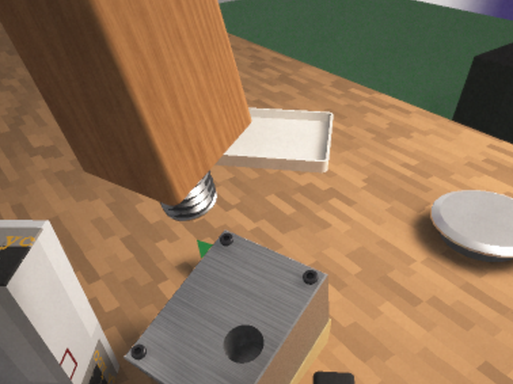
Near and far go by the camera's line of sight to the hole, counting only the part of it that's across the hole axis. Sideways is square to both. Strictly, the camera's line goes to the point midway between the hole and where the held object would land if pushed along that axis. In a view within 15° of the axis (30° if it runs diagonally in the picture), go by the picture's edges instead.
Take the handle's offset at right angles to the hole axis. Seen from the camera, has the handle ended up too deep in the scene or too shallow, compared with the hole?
Too deep
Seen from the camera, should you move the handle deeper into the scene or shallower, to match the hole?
Shallower
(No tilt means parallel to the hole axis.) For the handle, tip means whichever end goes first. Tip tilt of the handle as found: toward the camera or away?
As found, the tip is tilted 1.8° toward the camera.
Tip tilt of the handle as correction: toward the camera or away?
As correction, the tip should be tilted 1.8° away from the camera.
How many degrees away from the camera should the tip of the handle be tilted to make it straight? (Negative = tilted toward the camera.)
1.8°
